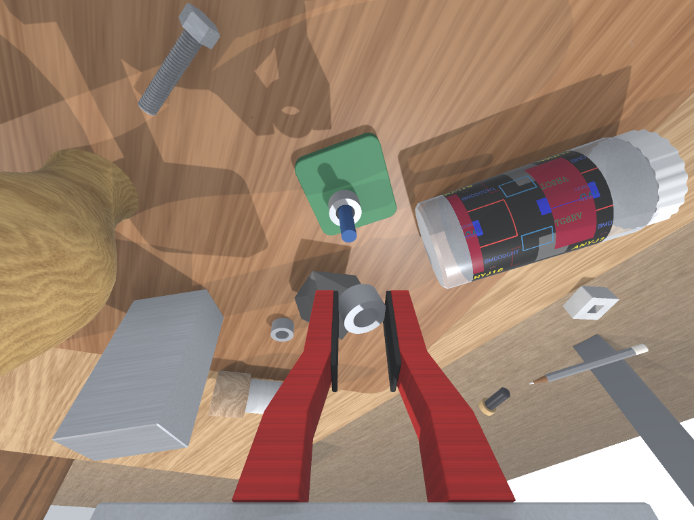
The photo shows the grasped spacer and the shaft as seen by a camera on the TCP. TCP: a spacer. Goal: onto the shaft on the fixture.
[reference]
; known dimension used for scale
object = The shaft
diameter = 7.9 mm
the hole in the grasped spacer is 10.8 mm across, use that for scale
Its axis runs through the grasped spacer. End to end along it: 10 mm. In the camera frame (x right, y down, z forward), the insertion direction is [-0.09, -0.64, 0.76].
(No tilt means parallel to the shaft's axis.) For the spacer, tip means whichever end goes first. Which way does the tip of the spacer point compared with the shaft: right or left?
Left
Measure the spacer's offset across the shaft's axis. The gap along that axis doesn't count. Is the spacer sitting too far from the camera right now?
Yes
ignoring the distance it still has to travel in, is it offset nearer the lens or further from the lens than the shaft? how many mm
further from the lens, 5.4 mm
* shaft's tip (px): (349, 236)
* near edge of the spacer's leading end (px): (354, 284)
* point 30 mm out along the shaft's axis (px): (355, 276)
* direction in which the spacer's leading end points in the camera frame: [-0.32, -0.58, 0.75]
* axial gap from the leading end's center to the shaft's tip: 38.5 mm
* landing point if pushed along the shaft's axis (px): (348, 245)
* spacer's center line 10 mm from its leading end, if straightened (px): (359, 318)
